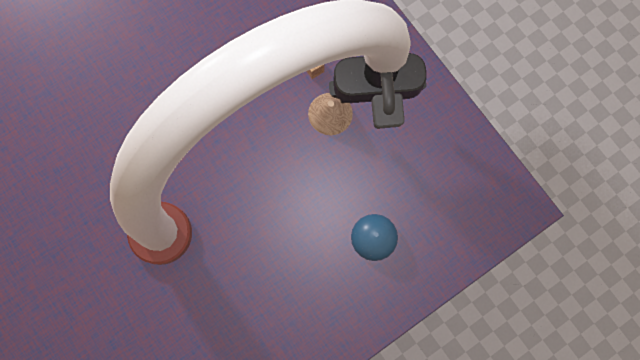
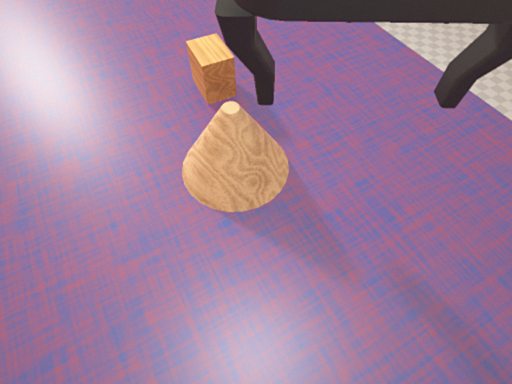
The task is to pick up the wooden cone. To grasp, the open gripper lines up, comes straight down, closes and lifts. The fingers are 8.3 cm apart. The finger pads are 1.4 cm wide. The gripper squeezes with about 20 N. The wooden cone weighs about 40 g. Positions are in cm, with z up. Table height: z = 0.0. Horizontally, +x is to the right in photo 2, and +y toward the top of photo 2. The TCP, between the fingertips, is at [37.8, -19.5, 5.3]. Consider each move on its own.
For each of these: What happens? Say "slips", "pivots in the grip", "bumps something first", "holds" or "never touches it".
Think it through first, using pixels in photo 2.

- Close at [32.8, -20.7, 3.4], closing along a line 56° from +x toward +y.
Open fingertips: [207, 192] and [295, 97]
Their height above the table: 3.4 cm
Way in: clear.
The fingers overlap it by 0.8 cm from their tips.
They meet a corner or a slope.
That's too steep for friction to hold.
Answer: slips

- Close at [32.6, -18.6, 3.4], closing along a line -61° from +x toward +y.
Open fingertips: [221, 73] and [291, 162]
Their height above the table: 3.4 cm
Way in: clear.
The fingers overlap it by 0.9 cm from their tips.
They meet a corner or a slope.
That's too steep for friction to hold.
Answer: slips
